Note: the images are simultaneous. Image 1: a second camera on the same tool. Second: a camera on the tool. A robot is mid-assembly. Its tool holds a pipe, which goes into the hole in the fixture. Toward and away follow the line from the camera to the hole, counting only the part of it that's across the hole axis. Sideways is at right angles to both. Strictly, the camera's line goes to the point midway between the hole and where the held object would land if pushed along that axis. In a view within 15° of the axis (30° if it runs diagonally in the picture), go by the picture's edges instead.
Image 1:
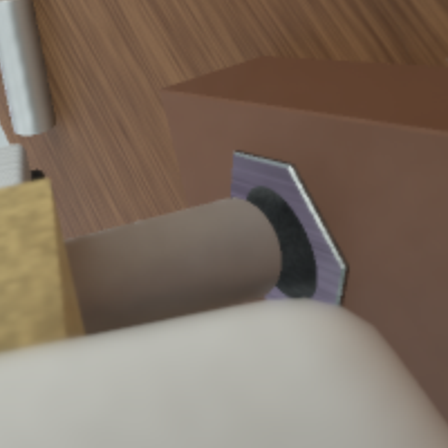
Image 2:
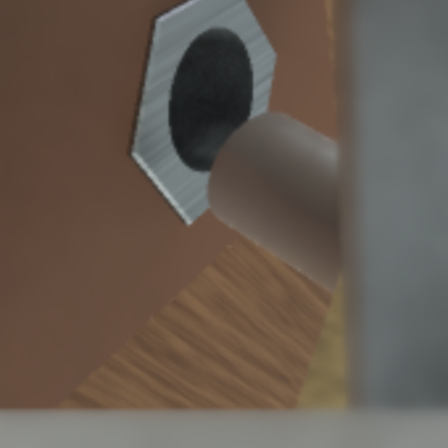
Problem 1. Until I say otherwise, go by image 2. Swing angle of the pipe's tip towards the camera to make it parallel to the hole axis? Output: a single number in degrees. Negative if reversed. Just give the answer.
10
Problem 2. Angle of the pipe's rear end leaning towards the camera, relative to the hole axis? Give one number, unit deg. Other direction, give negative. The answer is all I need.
10
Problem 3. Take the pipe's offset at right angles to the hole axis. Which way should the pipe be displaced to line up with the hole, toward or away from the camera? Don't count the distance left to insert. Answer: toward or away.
away
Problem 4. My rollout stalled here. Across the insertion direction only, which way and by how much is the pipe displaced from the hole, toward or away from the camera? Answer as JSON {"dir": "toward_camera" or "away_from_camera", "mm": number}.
{"dir": "toward_camera", "mm": 4}
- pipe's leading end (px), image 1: [241, 247]
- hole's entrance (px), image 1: [279, 243]
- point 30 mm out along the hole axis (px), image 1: [104, 312]
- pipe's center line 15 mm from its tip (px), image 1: [163, 271]
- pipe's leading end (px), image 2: [255, 167]
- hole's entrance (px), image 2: [213, 99]
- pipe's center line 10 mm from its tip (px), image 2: [314, 203]
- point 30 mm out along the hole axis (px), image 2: [430, 124]
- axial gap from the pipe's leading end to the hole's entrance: 10 mm
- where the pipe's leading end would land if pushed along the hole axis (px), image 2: [184, 157]
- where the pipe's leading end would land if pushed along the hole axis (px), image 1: [300, 225]
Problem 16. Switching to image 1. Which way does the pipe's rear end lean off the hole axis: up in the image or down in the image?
up
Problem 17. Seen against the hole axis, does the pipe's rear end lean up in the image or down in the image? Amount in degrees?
up, 3°
